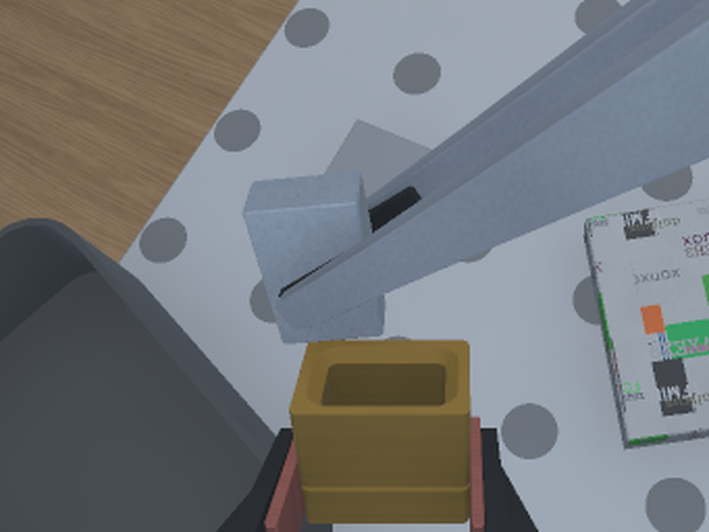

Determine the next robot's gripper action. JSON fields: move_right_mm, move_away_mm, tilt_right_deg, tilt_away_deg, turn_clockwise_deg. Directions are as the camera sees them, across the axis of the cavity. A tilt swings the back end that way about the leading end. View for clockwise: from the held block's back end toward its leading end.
{"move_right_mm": 7.1, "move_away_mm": -14.3, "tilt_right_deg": 6, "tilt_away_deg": 6, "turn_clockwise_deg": 1}
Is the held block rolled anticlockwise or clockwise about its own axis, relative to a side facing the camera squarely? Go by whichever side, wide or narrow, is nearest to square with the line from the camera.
Clockwise
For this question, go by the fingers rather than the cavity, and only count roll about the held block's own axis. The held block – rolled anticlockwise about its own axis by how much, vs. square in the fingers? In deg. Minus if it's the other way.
1
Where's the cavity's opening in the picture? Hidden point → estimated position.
(384, 374)
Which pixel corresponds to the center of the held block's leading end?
(335, 322)
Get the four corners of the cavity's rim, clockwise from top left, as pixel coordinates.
(328, 353), (445, 353), (444, 398), (317, 398)
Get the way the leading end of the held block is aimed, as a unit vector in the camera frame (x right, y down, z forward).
[0.09, 0.75, 0.66]
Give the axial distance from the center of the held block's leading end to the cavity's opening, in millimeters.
1.3 mm
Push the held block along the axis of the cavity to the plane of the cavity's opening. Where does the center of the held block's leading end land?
(336, 329)
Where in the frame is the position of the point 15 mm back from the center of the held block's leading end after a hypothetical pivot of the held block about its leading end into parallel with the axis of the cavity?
(326, 243)
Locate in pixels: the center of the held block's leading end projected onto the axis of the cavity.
(383, 367)
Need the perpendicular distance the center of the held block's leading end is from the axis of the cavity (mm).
16.0 mm
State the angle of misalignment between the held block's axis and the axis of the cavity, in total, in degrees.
8°
